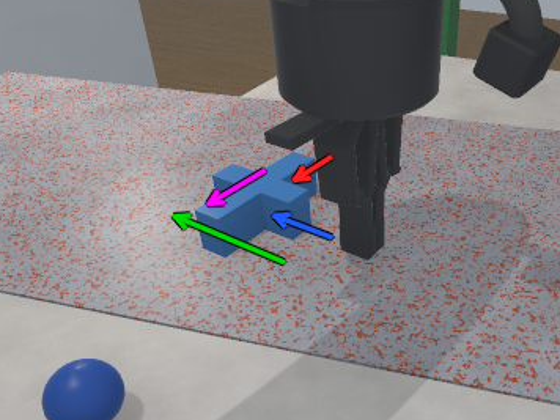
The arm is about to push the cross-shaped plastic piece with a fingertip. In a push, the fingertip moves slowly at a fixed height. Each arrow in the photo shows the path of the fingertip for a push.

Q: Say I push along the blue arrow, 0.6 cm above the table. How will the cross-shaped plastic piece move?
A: It slides along with almost no turn.
